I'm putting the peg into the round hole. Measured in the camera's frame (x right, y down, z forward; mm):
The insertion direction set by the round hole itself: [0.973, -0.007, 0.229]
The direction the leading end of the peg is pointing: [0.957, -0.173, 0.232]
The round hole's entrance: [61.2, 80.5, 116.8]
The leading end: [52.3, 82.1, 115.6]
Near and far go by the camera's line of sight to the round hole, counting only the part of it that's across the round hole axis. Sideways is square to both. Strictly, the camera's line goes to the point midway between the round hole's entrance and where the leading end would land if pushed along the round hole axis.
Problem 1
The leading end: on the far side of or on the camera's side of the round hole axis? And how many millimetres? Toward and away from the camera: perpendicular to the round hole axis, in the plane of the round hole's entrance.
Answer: far side, 2 mm

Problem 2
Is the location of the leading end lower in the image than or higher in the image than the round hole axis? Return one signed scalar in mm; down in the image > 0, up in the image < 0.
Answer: 1

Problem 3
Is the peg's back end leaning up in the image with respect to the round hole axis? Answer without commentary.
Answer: no
